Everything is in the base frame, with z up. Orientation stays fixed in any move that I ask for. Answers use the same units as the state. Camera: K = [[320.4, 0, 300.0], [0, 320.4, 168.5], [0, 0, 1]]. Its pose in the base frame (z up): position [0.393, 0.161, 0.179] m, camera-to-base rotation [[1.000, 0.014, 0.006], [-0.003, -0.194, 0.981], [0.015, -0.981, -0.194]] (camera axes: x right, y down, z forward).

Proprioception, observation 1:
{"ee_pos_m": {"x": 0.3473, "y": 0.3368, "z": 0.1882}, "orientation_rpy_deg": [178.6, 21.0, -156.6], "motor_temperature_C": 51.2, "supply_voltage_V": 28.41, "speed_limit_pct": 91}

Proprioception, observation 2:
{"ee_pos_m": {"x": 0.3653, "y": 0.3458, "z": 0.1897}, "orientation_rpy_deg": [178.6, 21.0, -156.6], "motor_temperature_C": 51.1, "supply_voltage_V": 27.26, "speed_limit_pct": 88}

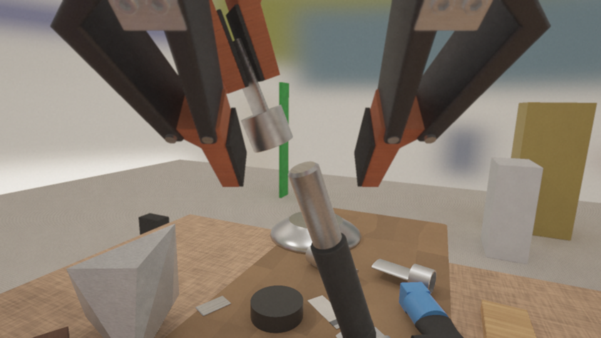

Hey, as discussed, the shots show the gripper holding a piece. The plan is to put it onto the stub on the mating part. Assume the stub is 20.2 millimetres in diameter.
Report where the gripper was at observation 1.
{"x": 0.3473, "y": 0.3368, "z": 0.1882}

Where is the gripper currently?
{"x": 0.3653, "y": 0.3458, "z": 0.1897}
